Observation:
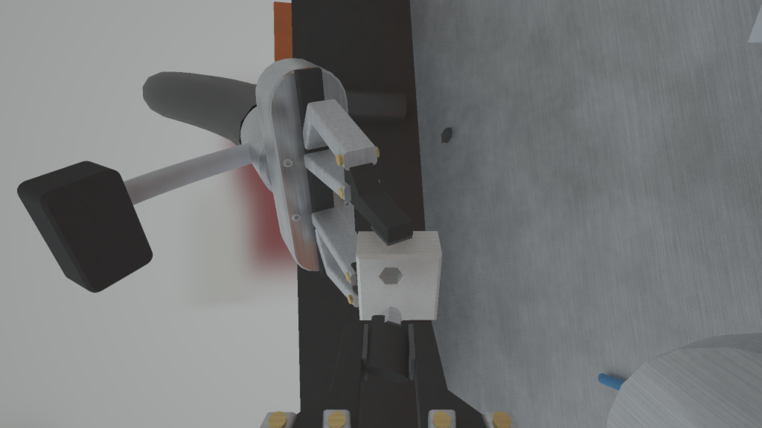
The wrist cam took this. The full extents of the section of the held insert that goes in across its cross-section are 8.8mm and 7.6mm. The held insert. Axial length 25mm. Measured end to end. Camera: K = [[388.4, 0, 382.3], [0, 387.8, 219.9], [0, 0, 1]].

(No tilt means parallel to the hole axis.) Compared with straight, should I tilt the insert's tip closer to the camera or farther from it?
Farther from the camera.

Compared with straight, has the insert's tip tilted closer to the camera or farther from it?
Closer to the camera.

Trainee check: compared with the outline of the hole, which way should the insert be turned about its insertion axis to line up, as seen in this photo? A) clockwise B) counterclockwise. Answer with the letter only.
B

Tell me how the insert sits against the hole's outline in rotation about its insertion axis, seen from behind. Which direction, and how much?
Clockwise, 20 degrees

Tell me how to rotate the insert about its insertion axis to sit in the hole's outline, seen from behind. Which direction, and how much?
Counterclockwise, 20 degrees

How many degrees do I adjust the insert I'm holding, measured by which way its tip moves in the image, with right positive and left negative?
-4°

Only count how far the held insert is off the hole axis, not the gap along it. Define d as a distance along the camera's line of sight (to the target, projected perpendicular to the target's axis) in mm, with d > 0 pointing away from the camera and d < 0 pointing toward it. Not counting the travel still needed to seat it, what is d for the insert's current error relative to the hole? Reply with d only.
8.1
